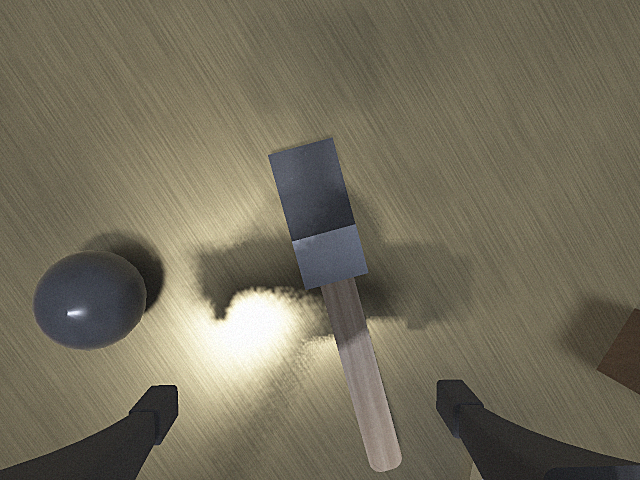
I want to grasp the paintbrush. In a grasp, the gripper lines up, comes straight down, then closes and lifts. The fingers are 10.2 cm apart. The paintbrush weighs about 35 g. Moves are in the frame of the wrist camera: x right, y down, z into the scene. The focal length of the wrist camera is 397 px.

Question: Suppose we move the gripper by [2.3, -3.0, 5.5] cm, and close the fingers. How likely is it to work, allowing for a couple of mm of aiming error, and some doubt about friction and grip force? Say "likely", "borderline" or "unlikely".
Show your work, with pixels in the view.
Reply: Open fingertips: [259, 302] and [449, 299]
Their height above the table: 0.6 cm
Way in: clear.
The fingers overlap it by 0.6 cm from their tips.
Width at the pads: 2.0 cm
Once gripped, the pads press on it about 5° from head-on.
Weight: about 35 g
Center of mass: [339, 289], 0.6 cm horizontally from the middle of where it's gripped
The pads can hold that.
Answer: likely

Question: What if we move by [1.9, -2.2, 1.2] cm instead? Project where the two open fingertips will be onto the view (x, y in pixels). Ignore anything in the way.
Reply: [232, 335] and [470, 332]

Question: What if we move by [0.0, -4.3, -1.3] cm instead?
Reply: [165, 295] and [446, 292]

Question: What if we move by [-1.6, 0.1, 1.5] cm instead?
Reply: [153, 388] and [389, 384]

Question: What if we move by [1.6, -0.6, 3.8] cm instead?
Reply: [238, 356] and [445, 352]
